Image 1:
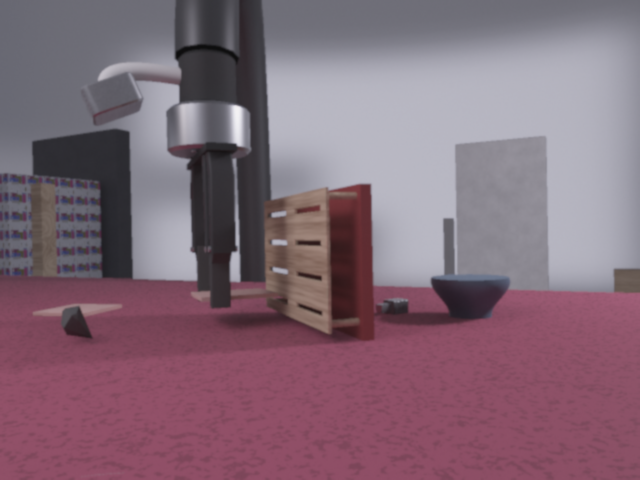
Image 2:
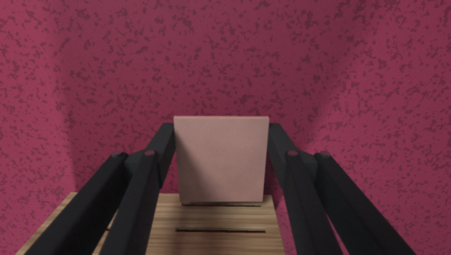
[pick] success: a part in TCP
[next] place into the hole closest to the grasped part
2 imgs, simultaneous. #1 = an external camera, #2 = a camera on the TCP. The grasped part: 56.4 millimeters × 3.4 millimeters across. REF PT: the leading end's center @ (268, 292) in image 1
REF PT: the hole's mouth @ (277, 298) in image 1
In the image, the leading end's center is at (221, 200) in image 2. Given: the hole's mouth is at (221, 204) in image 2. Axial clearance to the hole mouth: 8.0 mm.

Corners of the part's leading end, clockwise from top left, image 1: (260, 288), (278, 292), (278, 297), (260, 292)
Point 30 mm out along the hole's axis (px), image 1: (243, 300)
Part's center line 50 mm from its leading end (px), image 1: (210, 295)
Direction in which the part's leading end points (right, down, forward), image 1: [0.93, -0.02, 0.36]
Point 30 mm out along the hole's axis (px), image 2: (221, 168)
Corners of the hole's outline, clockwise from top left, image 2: (182, 201), (260, 202), (261, 206), (181, 205)
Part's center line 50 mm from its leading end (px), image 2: (221, 134)
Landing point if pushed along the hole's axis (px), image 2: (221, 209)
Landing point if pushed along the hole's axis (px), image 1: (277, 291)
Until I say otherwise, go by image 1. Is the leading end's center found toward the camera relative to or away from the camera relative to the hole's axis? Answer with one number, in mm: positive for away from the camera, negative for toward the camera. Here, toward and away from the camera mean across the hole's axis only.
-1
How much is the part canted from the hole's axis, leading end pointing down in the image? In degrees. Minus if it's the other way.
0
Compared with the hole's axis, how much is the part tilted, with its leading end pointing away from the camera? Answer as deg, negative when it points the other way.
0
